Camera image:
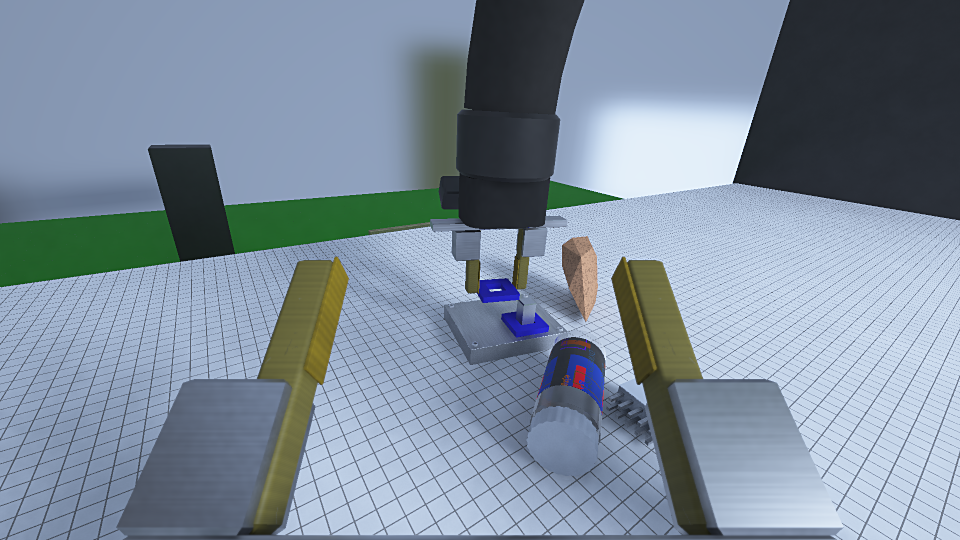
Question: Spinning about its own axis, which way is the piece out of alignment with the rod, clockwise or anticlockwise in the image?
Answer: It's out clockwise.
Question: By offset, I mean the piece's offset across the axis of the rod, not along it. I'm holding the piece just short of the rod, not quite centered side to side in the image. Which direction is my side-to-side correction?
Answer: Rightward.
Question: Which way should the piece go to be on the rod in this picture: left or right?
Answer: right
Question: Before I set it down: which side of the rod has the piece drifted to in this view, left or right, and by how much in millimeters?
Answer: Left, 27 millimeters
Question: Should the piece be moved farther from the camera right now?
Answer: Yes
